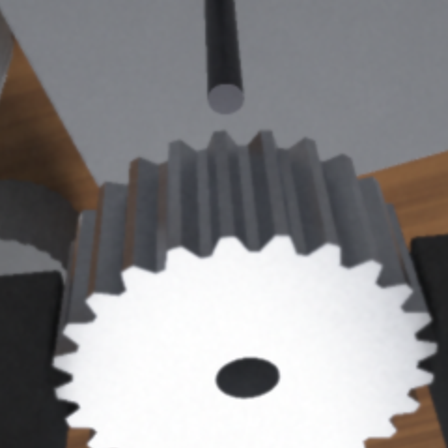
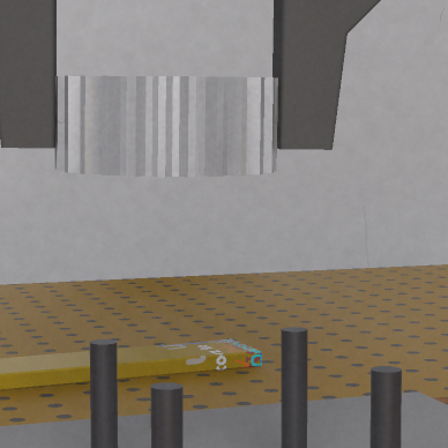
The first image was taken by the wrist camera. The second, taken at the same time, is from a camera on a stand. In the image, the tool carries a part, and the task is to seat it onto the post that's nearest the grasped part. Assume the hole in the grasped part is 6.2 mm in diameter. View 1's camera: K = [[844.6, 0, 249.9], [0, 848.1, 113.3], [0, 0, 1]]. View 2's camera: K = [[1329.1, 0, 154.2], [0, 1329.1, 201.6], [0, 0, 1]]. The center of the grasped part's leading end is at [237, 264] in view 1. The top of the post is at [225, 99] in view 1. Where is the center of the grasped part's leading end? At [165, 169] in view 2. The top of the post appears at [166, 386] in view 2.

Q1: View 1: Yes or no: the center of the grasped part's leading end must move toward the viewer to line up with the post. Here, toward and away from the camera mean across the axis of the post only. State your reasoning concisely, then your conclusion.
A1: View 1: leading end at [237, 264], post at [225, 99]
View 2: leading end at [165, 169], post at [166, 386]
Let g be the gap along the axis, d the offset away from view 1's camera, and s the offset to the right in view 1
s ≈ 0.1 mm
In view 1 it looks 17.3 mm out along the axis: 0.56 g + 0.83 d = 17.3
In view 2 it looks 33.7 mm out along the axis: 0.97 g - 0.22 d + 0.01 s = 33.7
Solving: g = 34.2 mm, d = -2.3 mm
=> No
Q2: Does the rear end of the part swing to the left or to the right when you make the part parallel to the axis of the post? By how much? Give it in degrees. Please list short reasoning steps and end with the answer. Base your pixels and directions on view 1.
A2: Leading end at [237, 264]
10 mm back along its center line: [244, 339]
If it were straight, that would be at [242, 339]
The difference has a component of 1.5 px to the right
At about 10.51 px/mm, that's 1.5 / 10.51 = 0.1 mm
Its rear end leans asin(0.1 / 10) = 1° that way, so its leading end points to the left
=> 1° left
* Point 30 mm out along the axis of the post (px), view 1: [236, 251]
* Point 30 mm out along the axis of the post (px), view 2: [165, 196]
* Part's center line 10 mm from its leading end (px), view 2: [166, 105]
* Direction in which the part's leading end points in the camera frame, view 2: [-0.01, 1.00, 0.09]
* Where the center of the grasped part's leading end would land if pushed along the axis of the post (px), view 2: [166, 383]
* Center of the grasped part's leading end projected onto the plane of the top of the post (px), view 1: [225, 86]
